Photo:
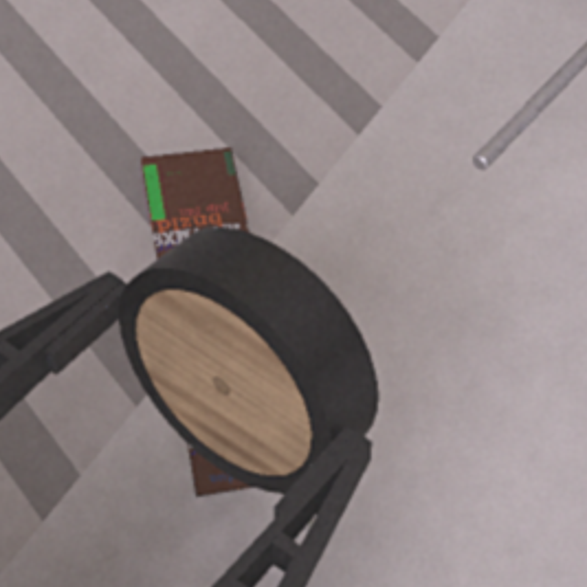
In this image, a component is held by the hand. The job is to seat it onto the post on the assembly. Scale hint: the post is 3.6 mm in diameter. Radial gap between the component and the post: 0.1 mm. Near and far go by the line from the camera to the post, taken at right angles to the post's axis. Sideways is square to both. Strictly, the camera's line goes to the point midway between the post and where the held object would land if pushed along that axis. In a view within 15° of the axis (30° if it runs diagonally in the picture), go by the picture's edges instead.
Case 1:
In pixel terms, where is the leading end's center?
(273, 339)

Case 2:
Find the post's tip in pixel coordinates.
(478, 163)

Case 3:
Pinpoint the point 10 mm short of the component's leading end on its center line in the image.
(235, 373)

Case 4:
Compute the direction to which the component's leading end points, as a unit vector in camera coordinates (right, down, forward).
[0.57, -0.56, 0.61]

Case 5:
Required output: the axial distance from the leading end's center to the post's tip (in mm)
56.9 mm

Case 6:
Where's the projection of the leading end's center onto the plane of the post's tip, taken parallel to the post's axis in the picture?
(460, 152)

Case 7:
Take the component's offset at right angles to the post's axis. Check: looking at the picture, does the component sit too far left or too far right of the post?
Too far left

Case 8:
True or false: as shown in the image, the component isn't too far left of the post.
False

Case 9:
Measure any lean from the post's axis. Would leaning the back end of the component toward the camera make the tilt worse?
Yes

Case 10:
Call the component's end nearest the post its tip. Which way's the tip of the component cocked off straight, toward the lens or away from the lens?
Away
